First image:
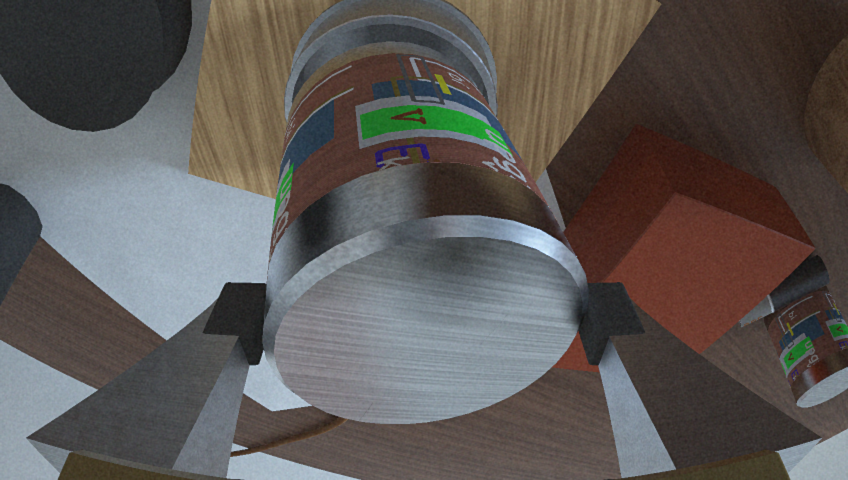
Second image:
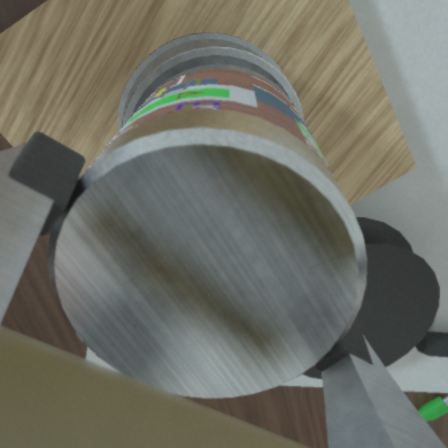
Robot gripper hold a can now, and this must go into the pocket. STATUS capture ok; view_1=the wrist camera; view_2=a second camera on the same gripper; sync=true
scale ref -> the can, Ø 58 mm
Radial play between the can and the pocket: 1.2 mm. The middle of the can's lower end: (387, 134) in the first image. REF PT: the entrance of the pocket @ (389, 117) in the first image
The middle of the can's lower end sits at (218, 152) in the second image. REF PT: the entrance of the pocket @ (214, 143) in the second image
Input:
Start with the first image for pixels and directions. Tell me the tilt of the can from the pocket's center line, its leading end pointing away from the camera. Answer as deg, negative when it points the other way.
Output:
5
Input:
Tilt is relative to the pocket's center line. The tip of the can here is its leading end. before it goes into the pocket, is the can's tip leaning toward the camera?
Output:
no
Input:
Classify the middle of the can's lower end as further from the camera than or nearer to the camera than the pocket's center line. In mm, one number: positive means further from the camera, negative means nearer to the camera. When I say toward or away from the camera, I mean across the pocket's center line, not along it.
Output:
0.2
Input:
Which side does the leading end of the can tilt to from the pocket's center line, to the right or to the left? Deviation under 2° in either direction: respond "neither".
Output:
left
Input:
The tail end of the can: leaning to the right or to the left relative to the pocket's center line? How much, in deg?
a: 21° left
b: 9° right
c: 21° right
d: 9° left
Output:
b
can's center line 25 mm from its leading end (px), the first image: (398, 185)
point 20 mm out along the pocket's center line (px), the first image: (385, 155)
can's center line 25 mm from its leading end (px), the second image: (215, 181)
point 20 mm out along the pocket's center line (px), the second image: (222, 165)
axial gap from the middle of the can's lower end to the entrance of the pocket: 9.5 mm
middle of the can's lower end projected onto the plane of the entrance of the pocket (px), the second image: (215, 143)
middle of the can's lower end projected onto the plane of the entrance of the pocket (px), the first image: (389, 117)
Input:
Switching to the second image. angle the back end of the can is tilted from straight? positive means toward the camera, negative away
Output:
+6°
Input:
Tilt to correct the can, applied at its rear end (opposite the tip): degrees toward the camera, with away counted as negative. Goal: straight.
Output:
-6°
